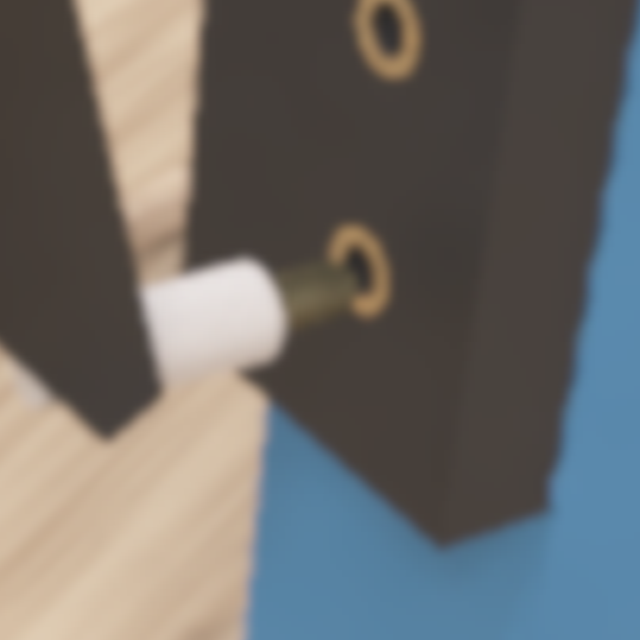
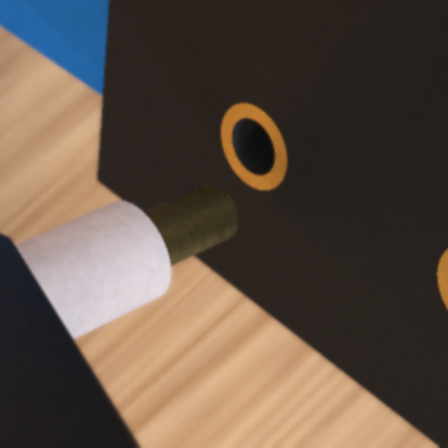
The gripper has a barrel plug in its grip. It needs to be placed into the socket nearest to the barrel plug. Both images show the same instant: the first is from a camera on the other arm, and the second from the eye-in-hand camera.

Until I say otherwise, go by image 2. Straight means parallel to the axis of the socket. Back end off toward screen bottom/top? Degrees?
Toward screen bottom, 3°
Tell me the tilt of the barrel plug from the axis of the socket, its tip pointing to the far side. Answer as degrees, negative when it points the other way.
0
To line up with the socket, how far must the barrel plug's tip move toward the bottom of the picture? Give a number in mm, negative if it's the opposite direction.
-4
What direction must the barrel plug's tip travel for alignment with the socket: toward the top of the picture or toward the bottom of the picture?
up
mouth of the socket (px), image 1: (359, 270)
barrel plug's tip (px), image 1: (344, 286)
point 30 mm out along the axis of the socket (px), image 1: (98, 347)
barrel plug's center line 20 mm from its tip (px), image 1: (172, 334)
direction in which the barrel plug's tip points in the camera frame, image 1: [0.86, -0.25, 0.43]
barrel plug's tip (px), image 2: (222, 208)
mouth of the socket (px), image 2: (253, 146)
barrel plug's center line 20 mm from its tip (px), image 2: (57, 285)
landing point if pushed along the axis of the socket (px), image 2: (262, 192)
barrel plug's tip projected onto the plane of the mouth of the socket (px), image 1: (387, 273)
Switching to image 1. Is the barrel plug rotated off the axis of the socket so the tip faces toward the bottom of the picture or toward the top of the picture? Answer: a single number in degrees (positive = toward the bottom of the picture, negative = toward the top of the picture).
+1
